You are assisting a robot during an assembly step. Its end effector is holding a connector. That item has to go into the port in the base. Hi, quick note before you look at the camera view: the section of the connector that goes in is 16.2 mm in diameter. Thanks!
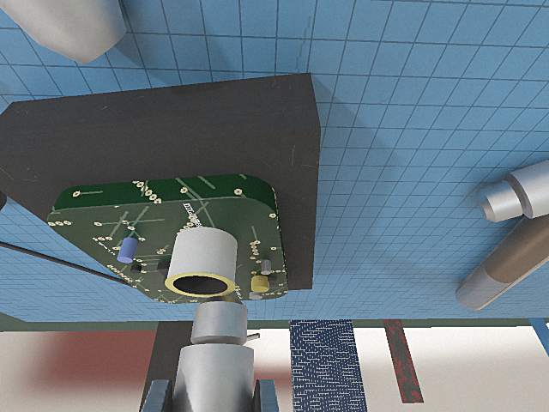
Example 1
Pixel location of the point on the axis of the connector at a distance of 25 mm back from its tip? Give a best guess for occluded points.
[213, 396]
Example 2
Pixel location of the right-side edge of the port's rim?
[227, 287]
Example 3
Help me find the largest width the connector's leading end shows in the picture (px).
36 px
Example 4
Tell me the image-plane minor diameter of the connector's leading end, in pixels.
11 px
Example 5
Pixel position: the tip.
[222, 301]
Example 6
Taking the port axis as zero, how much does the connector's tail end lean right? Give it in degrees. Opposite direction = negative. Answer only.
0
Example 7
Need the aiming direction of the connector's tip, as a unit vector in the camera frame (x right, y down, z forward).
[-0.02, -0.80, 0.59]
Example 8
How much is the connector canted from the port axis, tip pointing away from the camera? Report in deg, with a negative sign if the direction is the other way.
0
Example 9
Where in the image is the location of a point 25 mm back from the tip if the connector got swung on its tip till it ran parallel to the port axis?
[213, 396]
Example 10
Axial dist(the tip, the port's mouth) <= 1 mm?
No
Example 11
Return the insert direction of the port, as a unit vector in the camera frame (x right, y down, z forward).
[-0.02, -0.80, 0.59]
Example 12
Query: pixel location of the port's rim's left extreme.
[173, 284]
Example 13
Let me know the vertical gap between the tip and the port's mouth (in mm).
3 mm
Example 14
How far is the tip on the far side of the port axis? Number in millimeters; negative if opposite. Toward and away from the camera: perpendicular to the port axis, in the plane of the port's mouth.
5
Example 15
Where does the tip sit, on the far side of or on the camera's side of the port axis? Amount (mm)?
Far side, 5 mm
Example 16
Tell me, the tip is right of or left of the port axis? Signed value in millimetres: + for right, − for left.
7
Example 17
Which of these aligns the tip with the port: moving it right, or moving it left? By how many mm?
Left, 7 mm
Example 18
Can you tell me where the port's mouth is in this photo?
[200, 285]
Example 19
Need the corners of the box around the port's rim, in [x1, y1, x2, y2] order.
[172, 275, 227, 294]
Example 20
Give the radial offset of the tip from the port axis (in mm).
9 mm
